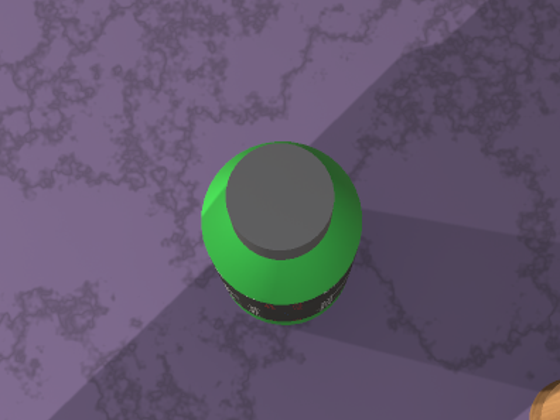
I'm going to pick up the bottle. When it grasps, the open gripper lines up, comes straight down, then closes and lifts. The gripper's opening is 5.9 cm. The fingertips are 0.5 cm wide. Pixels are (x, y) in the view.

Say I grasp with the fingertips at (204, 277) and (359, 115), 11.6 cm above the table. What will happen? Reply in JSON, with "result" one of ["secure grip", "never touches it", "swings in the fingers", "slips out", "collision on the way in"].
{"result": "secure grip"}
